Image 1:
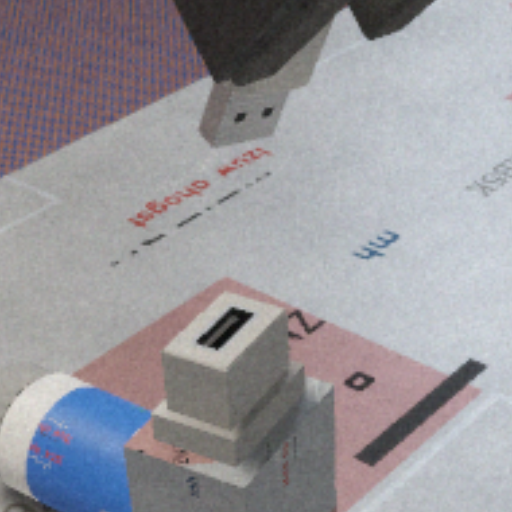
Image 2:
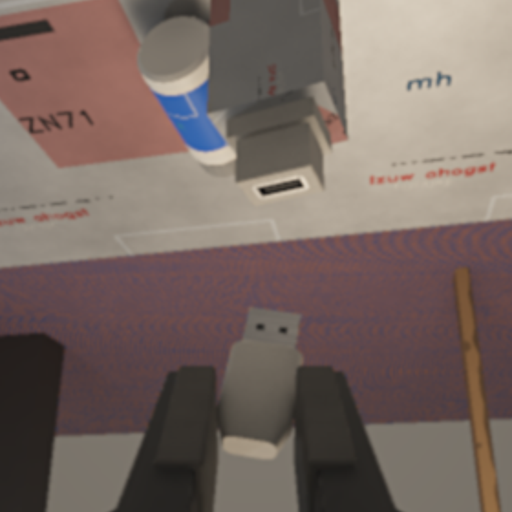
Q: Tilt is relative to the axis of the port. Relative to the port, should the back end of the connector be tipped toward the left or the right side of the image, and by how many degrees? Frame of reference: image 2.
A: Toward the right side, 9 degrees

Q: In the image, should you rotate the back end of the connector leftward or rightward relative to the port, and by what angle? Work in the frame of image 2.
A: Rightward, 9°

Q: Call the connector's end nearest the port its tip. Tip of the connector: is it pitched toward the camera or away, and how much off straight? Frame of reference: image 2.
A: Away, 20°

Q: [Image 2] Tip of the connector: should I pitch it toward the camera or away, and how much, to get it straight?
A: Toward, 20°

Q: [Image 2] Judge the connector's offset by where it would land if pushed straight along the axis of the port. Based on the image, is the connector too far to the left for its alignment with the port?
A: Yes

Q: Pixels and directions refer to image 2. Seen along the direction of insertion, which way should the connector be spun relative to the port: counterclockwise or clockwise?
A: It should be spun counterclockwise.

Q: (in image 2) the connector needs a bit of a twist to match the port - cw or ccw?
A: ccw

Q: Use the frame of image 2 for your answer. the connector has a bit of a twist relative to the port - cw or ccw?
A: cw

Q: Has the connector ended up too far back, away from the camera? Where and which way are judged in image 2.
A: No

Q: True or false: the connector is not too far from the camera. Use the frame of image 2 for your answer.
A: True
